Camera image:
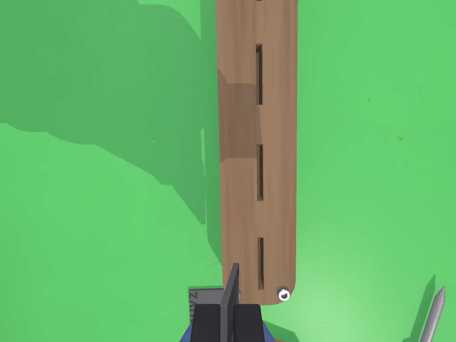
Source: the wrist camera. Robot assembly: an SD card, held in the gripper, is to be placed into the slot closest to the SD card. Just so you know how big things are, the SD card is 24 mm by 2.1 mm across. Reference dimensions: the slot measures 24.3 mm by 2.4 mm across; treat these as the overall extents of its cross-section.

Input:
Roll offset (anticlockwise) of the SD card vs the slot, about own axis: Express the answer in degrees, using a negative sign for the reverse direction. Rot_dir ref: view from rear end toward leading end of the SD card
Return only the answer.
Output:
-1
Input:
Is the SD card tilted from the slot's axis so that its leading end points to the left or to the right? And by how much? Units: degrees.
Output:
8 degrees right
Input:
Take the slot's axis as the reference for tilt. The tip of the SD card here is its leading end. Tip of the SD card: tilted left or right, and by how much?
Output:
Right by 8°
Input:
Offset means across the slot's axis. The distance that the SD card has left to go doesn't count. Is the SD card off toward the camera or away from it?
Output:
away
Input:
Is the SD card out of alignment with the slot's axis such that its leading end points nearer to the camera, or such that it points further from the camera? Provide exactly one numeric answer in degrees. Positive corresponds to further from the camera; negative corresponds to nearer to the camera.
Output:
+3
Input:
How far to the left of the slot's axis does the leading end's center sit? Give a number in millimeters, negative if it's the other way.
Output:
+11.9
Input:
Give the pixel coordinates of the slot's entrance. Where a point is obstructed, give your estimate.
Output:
[260, 264]
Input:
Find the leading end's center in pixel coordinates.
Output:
[236, 292]
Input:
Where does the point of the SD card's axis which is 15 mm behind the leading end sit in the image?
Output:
[231, 313]
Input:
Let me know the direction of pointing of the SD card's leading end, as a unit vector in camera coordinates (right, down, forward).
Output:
[0.14, -0.09, 0.99]
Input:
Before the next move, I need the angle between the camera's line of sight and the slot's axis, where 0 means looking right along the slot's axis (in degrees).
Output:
25
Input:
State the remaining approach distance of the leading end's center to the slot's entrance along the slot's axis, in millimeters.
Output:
18.1 mm
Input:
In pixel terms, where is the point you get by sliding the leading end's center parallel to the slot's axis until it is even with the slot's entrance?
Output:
[235, 271]
